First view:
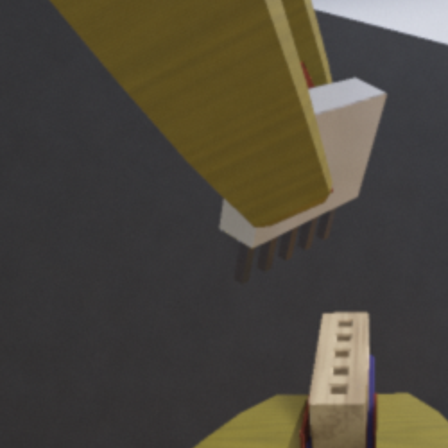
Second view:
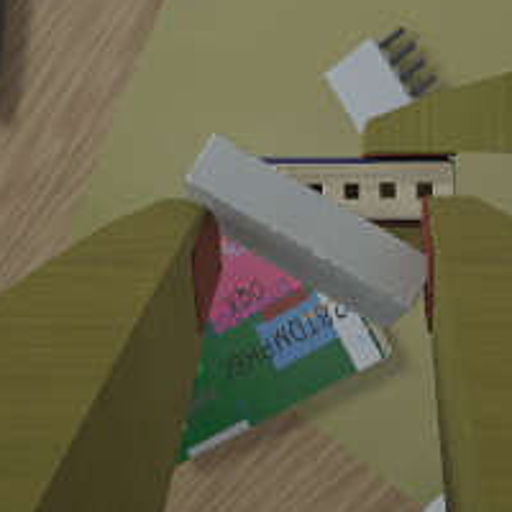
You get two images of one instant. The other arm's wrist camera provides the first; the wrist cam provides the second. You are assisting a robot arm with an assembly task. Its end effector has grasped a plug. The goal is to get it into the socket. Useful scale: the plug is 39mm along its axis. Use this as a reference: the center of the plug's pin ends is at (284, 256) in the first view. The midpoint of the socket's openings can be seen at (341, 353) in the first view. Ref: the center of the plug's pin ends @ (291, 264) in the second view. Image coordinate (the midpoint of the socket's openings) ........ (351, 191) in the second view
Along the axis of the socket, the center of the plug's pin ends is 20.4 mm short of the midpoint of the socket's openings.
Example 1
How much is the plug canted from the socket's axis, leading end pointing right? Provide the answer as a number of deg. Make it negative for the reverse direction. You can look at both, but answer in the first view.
-15
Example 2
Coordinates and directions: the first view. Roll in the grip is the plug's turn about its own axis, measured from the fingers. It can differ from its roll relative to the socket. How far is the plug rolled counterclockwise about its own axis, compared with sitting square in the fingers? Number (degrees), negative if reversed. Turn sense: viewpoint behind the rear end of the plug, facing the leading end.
-29
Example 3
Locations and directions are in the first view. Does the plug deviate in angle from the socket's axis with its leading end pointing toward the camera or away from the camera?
away
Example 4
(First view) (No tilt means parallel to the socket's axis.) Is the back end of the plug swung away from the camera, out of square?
No
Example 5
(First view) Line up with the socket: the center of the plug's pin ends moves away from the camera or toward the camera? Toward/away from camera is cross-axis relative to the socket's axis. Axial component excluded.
toward
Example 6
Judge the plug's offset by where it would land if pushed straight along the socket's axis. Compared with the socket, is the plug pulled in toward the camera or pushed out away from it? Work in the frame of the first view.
Pushed out
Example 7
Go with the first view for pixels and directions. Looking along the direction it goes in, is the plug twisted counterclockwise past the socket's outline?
No.
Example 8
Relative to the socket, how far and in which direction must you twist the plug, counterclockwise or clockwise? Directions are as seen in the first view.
Twist it 30° counterclockwise.
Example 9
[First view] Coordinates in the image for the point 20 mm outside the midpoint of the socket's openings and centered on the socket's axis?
(338, 276)
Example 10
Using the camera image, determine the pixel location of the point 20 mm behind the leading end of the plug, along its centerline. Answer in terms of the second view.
(301, 244)
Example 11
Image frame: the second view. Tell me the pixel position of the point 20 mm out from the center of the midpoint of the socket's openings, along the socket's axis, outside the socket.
(349, 195)
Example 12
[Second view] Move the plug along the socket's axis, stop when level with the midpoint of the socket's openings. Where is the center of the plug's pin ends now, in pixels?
(300, 253)
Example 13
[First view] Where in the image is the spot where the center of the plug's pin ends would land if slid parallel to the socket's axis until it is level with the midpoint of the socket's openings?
(291, 331)
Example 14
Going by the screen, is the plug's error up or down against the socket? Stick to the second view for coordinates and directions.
The error is down on the screen.
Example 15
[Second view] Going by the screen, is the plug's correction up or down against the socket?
The correction is up on the screen.
